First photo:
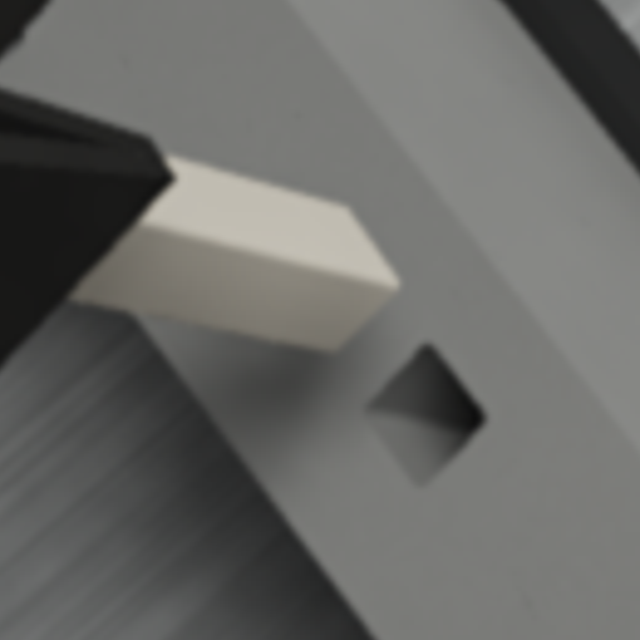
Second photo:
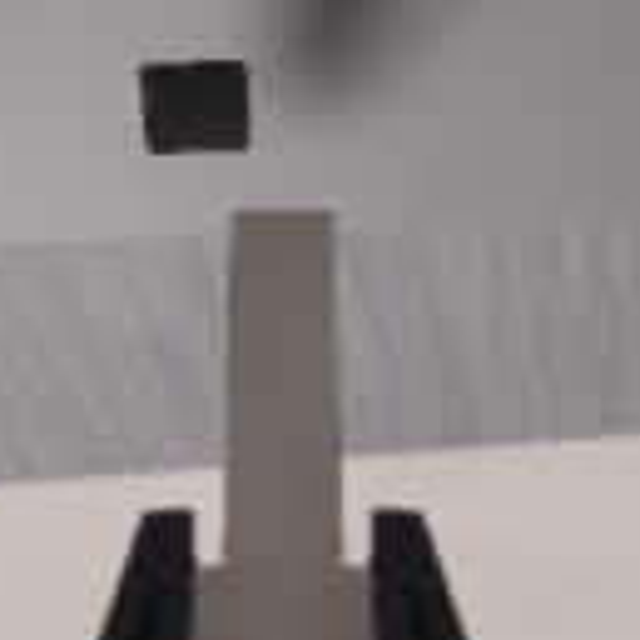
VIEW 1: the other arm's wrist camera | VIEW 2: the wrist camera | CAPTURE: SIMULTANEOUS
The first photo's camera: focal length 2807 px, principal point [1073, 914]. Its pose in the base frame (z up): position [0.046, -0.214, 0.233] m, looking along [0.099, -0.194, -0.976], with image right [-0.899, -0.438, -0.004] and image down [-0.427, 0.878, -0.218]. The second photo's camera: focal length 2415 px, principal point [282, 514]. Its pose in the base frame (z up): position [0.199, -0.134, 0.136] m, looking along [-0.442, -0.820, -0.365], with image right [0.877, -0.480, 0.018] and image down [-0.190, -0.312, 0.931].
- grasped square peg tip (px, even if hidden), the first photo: [341, 281]
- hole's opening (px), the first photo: [424, 415]
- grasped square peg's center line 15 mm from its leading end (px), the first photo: [199, 246]
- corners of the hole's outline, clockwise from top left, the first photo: [428, 338], [490, 419], [420, 493], [359, 412]
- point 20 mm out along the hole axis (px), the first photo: [248, 384]
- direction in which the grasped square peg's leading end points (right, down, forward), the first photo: [0.35, -0.06, 0.93]
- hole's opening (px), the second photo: [195, 107]
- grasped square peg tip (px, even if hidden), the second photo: [282, 247]
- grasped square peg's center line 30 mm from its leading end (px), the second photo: [282, 544]
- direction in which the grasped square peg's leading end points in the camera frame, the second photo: [0.00, -0.68, 0.74]
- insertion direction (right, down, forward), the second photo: [0.00, -0.68, 0.74]
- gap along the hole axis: 9.8 mm
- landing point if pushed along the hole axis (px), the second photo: [282, 166]
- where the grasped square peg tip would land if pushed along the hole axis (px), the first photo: [424, 301]

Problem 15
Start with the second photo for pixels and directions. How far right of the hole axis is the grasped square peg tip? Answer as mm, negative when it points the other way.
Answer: 6.4

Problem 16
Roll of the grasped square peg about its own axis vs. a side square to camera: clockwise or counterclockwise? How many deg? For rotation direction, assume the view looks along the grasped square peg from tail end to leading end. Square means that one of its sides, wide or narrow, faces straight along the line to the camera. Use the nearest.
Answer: 0 degrees

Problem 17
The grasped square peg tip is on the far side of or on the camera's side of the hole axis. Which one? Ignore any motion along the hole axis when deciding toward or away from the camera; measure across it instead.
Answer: far side

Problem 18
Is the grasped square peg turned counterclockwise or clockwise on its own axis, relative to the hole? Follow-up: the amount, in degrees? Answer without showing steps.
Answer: clockwise, 2 degrees
